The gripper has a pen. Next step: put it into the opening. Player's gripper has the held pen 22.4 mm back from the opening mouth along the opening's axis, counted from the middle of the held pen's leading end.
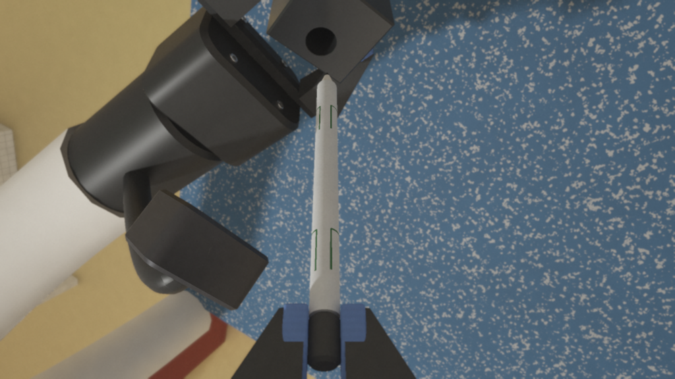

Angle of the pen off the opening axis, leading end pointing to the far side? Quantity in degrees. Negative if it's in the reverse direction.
0

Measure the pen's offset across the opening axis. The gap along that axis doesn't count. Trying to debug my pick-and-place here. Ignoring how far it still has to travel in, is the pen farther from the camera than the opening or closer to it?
Farther

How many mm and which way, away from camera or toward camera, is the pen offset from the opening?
3 mm away from the camera.

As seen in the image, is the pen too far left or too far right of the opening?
Too far right
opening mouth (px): [321, 42]
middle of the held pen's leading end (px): [327, 73]
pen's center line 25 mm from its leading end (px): [326, 107]
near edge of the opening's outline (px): [321, 27]
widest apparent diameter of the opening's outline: 31 px
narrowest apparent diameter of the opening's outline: 28 px
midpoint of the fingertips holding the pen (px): [324, 311]
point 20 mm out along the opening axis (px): [320, 64]
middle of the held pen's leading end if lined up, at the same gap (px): [320, 67]
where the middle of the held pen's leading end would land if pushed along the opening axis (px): [327, 48]
